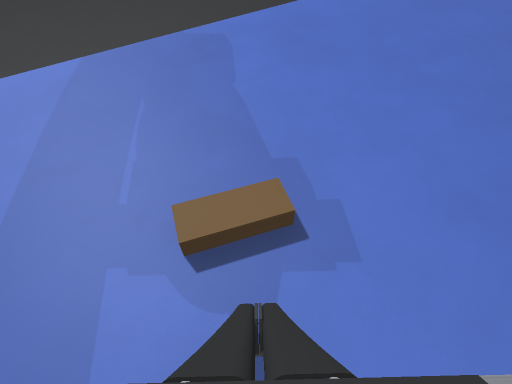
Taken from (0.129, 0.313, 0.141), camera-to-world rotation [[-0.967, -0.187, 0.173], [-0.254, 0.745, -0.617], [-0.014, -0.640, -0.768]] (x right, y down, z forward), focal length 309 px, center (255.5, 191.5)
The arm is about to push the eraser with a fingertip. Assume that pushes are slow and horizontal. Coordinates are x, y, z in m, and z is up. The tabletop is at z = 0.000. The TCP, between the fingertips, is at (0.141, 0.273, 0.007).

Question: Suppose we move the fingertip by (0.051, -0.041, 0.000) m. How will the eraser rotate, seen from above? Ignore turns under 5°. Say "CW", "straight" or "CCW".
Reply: CW

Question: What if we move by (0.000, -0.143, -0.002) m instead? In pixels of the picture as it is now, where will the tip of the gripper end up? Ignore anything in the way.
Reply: (308, 119)
